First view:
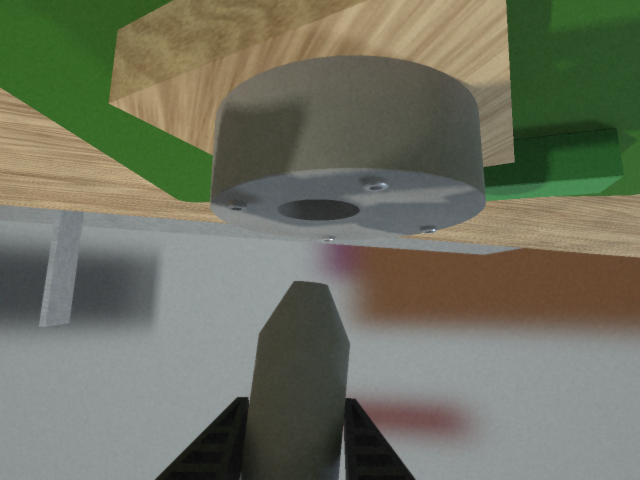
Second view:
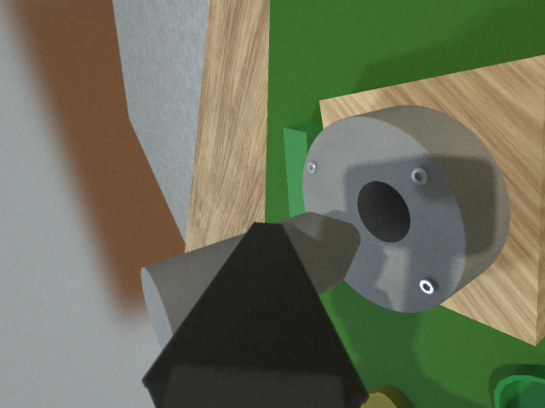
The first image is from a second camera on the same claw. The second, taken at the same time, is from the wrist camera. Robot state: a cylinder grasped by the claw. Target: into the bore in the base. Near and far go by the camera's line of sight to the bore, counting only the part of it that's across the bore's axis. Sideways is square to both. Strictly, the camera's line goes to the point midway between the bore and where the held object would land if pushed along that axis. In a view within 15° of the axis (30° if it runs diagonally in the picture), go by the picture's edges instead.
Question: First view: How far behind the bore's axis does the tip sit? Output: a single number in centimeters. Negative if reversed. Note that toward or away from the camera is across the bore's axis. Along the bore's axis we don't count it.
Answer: -0.50

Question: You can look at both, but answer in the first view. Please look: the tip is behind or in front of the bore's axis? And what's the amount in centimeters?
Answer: In front, 0.50 cm

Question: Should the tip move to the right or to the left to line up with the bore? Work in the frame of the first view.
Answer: Right

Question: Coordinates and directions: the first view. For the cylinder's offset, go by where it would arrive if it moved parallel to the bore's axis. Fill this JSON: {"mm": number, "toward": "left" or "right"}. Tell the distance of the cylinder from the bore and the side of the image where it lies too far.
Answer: {"mm": 2.3, "toward": "left"}

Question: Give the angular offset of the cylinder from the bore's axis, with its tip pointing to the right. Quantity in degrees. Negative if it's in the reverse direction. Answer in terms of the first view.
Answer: 6

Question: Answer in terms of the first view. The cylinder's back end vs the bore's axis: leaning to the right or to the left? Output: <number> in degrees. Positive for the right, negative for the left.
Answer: -6

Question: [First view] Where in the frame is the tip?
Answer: (310, 283)

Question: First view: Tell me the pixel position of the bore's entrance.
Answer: (318, 211)

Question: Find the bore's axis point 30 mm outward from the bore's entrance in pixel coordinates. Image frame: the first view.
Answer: (317, 300)

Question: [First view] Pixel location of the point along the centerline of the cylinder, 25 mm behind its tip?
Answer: (301, 366)

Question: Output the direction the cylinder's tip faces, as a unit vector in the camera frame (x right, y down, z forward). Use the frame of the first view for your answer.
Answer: [0.11, -0.97, 0.22]

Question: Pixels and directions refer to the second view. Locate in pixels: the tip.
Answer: (349, 235)

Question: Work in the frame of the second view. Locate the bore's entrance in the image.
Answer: (381, 212)

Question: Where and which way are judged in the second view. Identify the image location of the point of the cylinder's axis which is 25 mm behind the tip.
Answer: (299, 257)

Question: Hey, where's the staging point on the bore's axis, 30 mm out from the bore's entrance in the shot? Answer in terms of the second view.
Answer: (329, 236)

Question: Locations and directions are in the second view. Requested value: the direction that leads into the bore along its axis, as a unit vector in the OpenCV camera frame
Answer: [0.84, -0.29, 0.46]

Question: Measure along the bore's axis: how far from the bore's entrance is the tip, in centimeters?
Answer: 2.48 cm

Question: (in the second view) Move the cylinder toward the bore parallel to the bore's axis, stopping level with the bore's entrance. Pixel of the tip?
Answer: (392, 215)

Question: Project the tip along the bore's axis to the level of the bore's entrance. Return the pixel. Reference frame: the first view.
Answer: (311, 207)

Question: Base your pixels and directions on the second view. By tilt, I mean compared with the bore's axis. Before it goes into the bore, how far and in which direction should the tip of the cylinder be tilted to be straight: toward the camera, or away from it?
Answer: 6° toward the camera

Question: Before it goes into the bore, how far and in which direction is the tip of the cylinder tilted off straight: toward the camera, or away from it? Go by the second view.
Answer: 6° away from the camera
